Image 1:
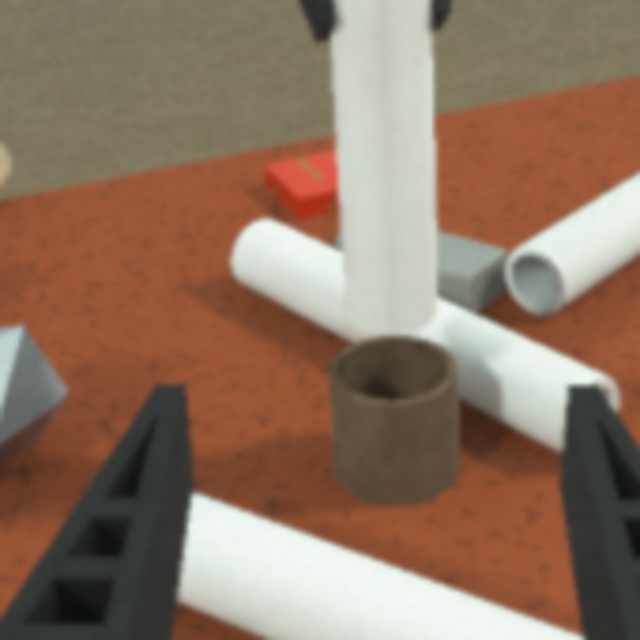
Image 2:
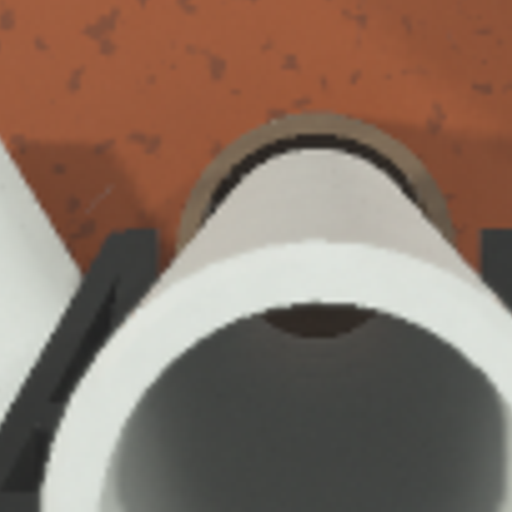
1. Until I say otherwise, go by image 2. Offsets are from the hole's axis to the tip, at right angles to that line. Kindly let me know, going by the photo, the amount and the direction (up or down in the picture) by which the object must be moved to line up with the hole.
Down, 1 mm
